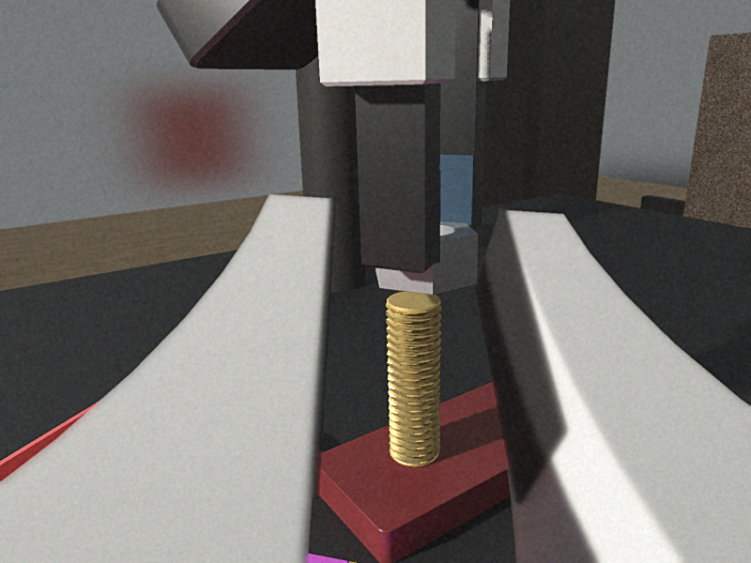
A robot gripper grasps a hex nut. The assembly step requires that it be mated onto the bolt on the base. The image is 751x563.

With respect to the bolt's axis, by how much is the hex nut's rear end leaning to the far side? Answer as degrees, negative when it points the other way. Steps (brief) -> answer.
If it were straight, the hex nut would be seen about 71° from end-on
It's seen about 74° from end-on
Its rear end leans 74 - 71 = 3° to the far side, so its bottom points to the near side
Final answer: +3
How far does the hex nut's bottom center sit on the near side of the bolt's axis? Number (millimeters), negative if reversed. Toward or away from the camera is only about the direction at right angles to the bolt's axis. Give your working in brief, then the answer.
Bottom at (424, 278), bolt at (413, 299)
Gap along the axis ≈ 9.1 mm
Pushed straight on, it lands at (424, 303)
Its miss has a component of 3.9 px to the near side
Scale that way ≈ 1.03 px/mm
Offset = 3.9 / 1.03 = 3.8 mm
Final answer: +3.8
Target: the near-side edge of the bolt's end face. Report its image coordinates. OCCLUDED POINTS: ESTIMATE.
(413, 309)
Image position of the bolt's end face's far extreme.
(413, 290)
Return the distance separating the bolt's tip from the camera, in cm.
20.6 cm
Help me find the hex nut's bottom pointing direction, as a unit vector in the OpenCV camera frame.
[0.02, 0.96, 0.28]
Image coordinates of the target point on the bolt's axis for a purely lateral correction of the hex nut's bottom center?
(413, 275)
